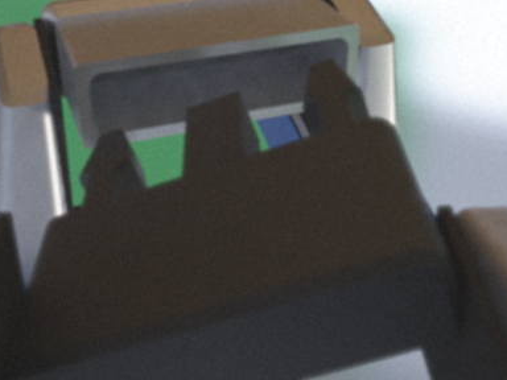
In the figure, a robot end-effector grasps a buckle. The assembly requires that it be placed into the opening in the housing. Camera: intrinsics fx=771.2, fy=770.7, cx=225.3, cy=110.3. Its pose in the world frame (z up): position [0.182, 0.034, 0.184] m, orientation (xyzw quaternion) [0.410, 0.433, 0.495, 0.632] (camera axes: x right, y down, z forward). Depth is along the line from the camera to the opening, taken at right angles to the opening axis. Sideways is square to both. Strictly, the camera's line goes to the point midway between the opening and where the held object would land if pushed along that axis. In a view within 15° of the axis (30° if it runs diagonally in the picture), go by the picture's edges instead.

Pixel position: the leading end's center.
(223, 122)

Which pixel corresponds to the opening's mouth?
(225, 85)

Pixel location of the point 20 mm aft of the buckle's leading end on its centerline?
(224, 214)

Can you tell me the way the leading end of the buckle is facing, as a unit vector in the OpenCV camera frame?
[-0.01, -0.48, 0.88]

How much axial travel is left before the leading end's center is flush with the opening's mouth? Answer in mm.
8 mm

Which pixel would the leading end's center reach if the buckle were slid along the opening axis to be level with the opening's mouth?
(205, 98)

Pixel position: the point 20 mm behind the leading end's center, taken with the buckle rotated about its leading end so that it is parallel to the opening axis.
(282, 202)

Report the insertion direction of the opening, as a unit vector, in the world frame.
[0.88, -0.47, -0.11]

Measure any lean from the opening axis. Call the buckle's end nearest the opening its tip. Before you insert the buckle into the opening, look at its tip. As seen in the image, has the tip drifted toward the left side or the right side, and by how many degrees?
The right side, 17 degrees

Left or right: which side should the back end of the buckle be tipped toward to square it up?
Right

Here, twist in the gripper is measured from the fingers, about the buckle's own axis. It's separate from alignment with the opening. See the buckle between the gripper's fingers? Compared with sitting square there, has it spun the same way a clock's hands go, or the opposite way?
It has spun the opposite way to a clock's hands, by 20°.

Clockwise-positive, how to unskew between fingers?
+20°

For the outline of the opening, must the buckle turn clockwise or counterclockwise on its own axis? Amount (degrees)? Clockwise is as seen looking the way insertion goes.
20 degrees clockwise

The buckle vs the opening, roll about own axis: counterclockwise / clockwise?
counterclockwise

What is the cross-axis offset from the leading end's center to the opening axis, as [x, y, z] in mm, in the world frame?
[1.0, 2.4, -2.1]

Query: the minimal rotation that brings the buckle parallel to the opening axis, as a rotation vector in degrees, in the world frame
[-4, -4, -18]

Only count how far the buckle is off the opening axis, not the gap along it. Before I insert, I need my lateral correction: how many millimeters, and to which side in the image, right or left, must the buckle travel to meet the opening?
3 mm, right

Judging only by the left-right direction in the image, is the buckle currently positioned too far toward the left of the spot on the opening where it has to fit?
Yes
